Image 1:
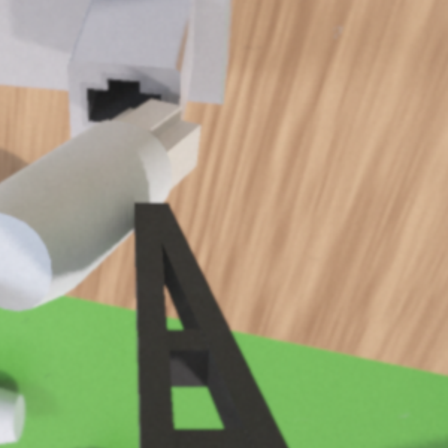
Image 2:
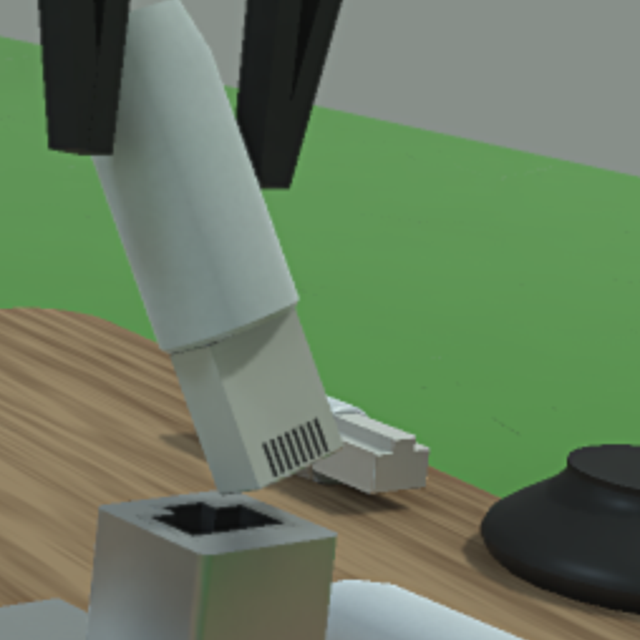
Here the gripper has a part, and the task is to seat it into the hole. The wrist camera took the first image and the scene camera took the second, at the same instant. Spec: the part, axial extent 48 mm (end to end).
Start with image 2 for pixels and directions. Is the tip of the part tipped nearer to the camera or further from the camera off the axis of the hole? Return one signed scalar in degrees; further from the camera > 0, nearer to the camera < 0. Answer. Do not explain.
-6
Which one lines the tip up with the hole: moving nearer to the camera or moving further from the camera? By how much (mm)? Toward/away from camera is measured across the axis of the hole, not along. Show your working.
Image 2: tip at [282, 472], hole at [217, 520]
Image 1: tip at [163, 136], hole at [124, 108]
Let g be the gap along the axis, d the offset away from image 2's camera, and s the offset to the right in image 2
s ≈ 5.8 mm
In image 2 it looks 5.3 mm out along the axis: 0.96 g + 0.28 d = 5.3
In image 1 it looks 2.7 mm out along the axis: 0.64 g - 0.66 d + 0.39 s = 2.7
Solving: g = 4.5 mm, d = 3.7 mm
=> 3.7 mm nearer
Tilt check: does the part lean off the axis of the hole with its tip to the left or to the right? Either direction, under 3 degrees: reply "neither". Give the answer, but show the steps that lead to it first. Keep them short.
Tip at [282, 472]
30 mm back along its center line: [180, 186]
If it were straight, that would be at [314, 173]
The difference has a component of 132.5 px to the left
At about 10.22 px/mm, that's 132.5 / 10.22 = 13.0 mm
Its rear end leans asin(13.0 / 30) = 26° that way, so its tip points to the right
=> Right
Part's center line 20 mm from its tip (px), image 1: [109, 178]
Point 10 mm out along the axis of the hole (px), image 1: [113, 149]
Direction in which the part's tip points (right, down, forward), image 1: [0.41, -0.18, 0.90]
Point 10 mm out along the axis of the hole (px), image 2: [228, 420]
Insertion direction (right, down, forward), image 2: [-0.10, 0.99, 0.11]
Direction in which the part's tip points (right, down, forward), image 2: [0.33, 0.94, 0.00]
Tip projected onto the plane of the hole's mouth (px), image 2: [277, 516]
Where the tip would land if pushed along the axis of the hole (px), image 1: [166, 117]
